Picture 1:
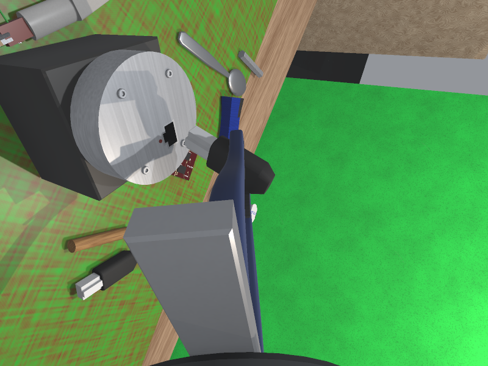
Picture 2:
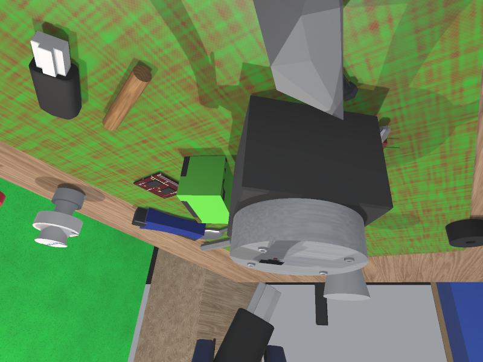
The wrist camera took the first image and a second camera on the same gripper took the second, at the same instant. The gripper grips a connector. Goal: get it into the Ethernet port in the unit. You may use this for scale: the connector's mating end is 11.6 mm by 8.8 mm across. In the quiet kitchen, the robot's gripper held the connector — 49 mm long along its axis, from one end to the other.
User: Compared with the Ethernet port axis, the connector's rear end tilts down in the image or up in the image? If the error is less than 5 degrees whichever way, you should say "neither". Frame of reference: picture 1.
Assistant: Down

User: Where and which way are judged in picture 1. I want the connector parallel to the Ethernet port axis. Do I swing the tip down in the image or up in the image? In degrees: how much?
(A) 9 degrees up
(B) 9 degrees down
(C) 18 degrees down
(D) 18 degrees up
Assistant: C

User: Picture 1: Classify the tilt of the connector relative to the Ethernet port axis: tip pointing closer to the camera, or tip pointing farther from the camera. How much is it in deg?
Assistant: 14 degrees closer

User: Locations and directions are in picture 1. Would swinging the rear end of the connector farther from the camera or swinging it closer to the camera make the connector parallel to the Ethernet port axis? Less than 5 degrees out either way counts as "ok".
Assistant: Closer

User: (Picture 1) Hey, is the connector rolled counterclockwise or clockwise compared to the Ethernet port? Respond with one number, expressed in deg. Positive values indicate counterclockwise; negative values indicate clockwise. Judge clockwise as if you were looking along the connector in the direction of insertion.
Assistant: 2

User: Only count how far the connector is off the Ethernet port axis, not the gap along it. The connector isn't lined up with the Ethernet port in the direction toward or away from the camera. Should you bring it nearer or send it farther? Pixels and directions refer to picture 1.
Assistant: Nearer

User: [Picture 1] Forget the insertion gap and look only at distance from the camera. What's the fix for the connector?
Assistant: Move it toward the camera.

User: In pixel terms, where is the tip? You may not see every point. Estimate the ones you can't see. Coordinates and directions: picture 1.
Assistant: (190,136)

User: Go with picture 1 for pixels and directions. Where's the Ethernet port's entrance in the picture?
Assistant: (170,134)

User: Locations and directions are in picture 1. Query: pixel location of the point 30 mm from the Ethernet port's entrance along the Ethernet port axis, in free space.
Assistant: (216,144)

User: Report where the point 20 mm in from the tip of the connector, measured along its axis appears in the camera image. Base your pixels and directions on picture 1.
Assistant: (221,155)

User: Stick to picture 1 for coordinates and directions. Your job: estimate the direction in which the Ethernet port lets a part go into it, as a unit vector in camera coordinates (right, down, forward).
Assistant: [-0.88, -0.23, 0.42]

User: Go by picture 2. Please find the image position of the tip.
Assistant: (269,287)

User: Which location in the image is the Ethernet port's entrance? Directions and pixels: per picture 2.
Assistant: (271,262)

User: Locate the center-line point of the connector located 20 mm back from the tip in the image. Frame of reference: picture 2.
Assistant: (251,328)

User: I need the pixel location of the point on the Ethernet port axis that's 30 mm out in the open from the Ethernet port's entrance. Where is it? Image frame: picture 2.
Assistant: (269,327)

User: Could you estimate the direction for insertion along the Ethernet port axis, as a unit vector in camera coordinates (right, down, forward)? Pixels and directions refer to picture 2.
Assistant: [0.08, -0.87, 0.48]

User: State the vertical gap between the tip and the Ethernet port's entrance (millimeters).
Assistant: 12.2

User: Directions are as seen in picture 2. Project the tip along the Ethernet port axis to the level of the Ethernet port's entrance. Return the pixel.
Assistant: (270,263)

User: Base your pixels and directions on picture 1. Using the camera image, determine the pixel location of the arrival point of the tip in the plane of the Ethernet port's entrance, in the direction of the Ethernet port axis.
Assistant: (173,132)

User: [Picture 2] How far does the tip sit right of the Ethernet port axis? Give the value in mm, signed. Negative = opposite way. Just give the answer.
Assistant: -0.5

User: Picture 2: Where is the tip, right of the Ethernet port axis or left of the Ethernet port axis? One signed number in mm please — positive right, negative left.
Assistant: -0.5
